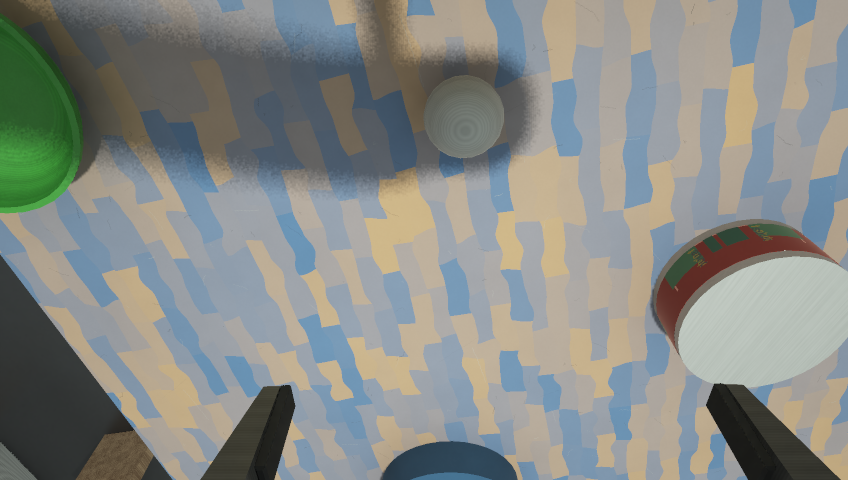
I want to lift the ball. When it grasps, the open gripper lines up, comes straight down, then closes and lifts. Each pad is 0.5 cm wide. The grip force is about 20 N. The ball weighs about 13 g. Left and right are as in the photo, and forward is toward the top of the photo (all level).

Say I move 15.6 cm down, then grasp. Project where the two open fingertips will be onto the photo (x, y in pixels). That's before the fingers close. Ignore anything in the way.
(377, 110) and (539, 107)

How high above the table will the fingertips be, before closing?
1.7 cm

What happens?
It's held firmly, and lifts cleanly.
